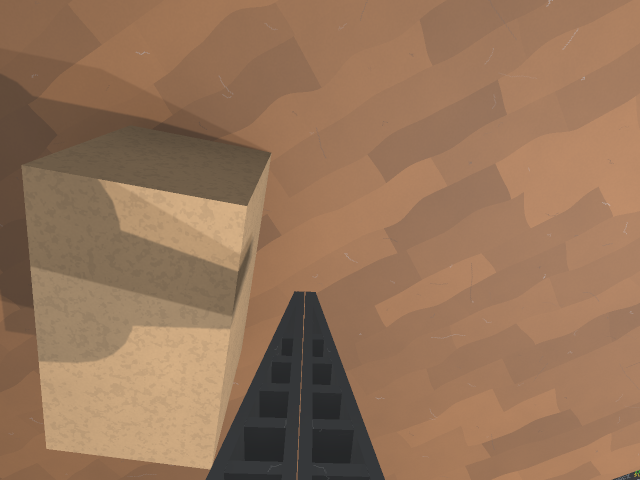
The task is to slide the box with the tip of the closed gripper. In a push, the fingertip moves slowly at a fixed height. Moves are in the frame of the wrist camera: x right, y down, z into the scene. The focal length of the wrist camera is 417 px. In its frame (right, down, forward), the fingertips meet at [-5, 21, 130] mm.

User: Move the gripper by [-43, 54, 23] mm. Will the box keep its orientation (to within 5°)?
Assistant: No

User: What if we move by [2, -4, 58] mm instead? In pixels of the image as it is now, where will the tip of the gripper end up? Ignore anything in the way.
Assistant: [313, 277]

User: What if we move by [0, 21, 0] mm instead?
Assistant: [304, 374]
